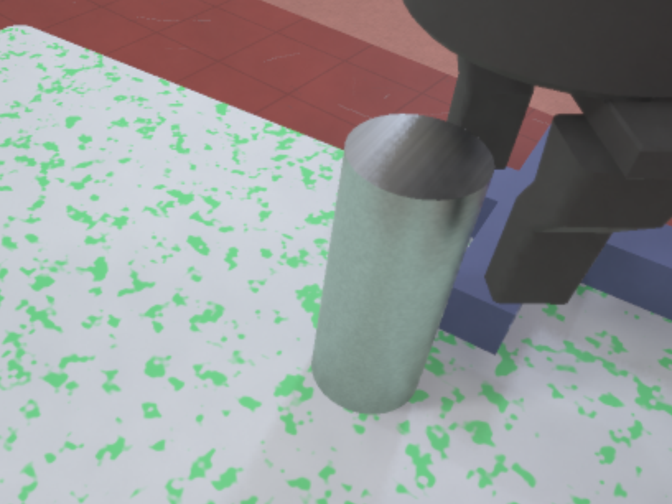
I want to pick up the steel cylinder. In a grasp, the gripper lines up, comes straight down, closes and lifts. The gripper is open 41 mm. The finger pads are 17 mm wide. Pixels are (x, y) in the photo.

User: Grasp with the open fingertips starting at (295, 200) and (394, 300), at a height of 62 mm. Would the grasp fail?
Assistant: Yes.
